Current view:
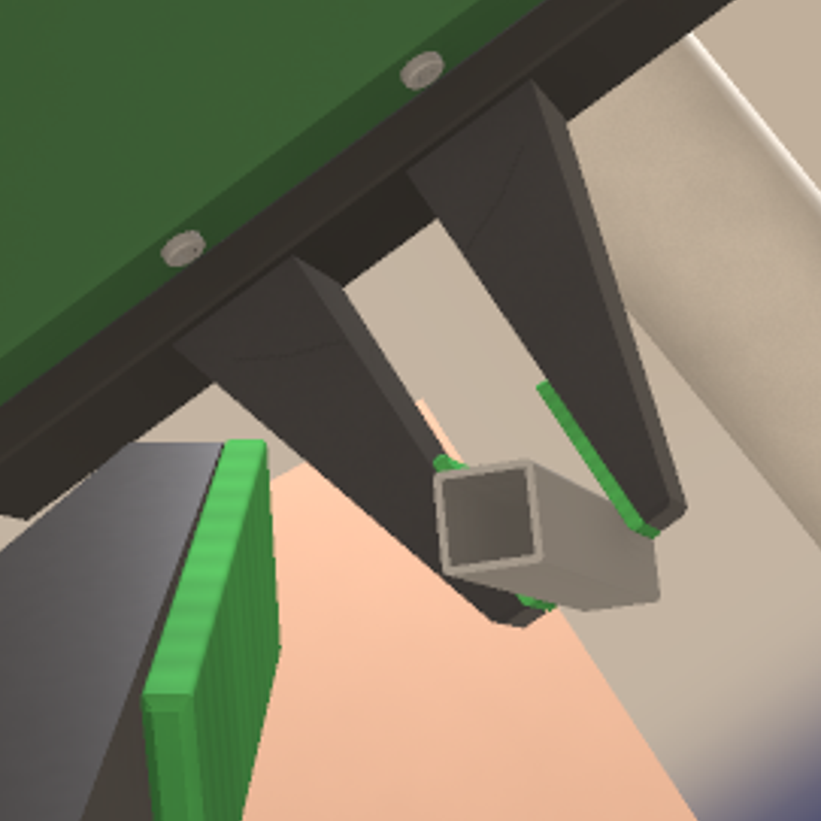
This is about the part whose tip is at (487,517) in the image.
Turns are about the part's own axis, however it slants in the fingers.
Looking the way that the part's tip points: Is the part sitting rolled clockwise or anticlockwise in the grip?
Anticlockwise

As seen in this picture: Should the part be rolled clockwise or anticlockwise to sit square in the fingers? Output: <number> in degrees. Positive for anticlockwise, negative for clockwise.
+26.9

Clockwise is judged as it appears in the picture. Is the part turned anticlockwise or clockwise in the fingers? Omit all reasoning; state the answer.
Clockwise

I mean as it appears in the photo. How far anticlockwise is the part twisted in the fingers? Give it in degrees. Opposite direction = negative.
-26.9
